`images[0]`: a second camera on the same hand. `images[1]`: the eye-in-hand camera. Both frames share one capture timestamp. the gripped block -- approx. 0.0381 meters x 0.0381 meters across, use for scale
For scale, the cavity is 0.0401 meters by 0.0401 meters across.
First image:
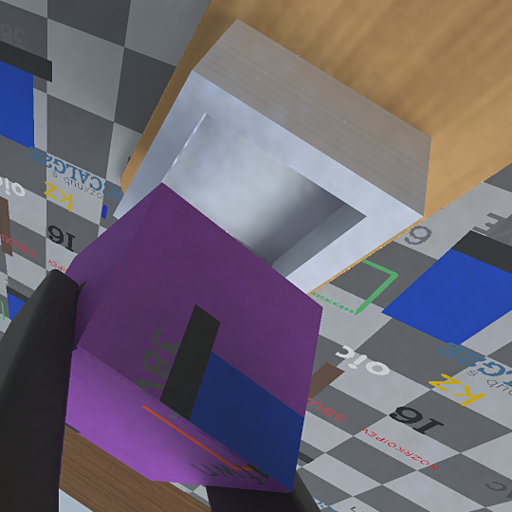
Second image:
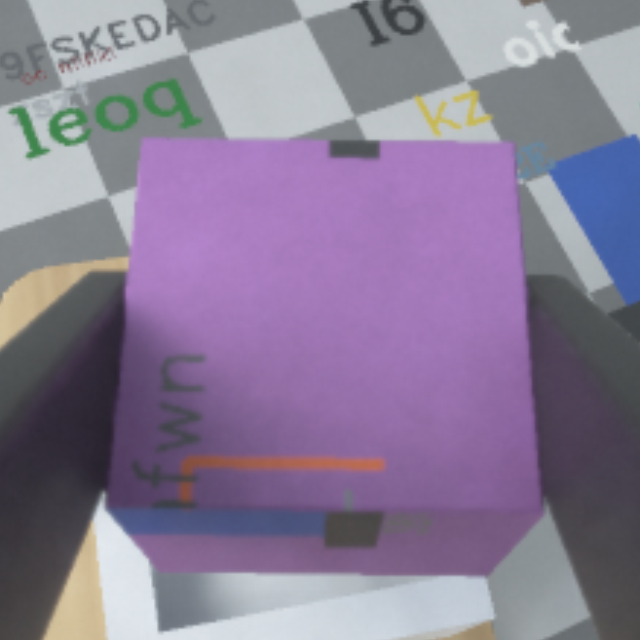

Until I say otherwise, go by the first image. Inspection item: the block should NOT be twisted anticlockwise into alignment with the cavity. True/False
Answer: False

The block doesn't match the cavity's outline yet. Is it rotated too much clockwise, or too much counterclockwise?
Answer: It's rotated too much clockwise.

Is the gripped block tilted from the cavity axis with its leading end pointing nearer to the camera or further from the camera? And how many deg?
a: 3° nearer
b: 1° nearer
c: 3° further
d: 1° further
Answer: a

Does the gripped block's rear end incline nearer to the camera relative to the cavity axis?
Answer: no

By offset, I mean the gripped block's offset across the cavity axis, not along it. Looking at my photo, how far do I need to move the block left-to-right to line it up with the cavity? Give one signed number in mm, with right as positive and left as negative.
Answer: +4.0 mm

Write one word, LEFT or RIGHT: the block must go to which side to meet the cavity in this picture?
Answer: RIGHT

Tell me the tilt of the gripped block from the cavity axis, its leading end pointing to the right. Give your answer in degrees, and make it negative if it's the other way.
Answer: -5

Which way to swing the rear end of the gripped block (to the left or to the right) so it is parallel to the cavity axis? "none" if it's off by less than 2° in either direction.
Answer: left

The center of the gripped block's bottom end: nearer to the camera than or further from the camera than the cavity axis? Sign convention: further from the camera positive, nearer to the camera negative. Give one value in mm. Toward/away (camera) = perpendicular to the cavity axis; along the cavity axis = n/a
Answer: -1.9

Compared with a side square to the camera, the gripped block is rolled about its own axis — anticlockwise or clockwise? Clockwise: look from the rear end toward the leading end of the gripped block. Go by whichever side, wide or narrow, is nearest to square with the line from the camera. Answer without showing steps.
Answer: clockwise
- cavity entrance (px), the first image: (236, 215)
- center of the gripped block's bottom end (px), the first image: (183, 277)
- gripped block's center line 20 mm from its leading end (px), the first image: (149, 361)
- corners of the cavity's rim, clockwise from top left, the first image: (204, 112), (367, 216), (260, 296), (140, 215)
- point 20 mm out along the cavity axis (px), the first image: (207, 272)
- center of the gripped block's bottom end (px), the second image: (324, 418)
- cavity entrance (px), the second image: (276, 466)
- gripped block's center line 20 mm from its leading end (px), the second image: (325, 359)
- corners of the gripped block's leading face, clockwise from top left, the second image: (182, 278), (470, 282), (487, 577), (159, 572)
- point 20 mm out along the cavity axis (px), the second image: (286, 428)
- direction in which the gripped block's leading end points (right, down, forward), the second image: [0.00, 0.41, 0.91]
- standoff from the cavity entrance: 26.0 mm
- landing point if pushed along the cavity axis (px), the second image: (305, 469)
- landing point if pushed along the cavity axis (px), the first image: (223, 203)

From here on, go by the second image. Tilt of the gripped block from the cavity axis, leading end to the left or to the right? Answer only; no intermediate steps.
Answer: right

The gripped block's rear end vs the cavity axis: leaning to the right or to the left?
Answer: left
